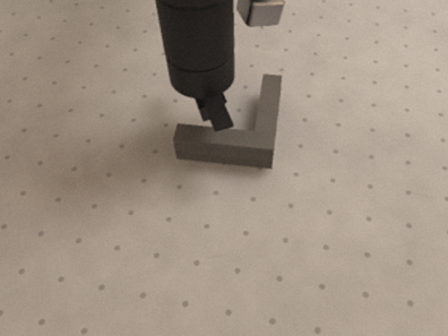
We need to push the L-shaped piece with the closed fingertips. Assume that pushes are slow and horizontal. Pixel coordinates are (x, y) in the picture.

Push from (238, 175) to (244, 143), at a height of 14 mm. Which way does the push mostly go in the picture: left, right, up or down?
up

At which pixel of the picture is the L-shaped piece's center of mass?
(245, 130)

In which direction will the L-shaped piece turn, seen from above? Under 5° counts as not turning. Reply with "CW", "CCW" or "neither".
neither
